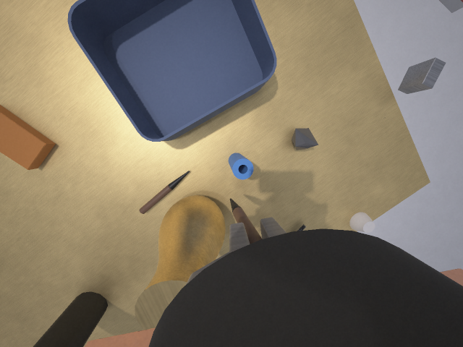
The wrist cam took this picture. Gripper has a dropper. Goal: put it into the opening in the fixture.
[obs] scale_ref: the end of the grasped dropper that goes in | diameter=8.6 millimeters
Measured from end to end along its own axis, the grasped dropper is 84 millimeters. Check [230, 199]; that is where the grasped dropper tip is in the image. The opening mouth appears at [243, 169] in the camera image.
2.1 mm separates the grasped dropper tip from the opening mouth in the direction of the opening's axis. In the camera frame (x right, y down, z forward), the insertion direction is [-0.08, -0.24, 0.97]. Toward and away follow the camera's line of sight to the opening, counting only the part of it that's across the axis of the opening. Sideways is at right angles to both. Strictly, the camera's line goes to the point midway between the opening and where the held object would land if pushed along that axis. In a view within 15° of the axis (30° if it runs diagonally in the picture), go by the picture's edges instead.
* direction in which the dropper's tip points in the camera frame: [-0.19, -0.21, 0.96]
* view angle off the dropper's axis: 22 degrees
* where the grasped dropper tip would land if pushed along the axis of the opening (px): [230, 198]

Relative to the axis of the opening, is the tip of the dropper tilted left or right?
left

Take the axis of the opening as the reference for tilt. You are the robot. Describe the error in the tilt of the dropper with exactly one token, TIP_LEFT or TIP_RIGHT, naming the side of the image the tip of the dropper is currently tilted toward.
TIP_LEFT

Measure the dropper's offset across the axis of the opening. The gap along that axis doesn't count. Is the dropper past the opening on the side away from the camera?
Yes
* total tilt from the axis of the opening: 6 degrees
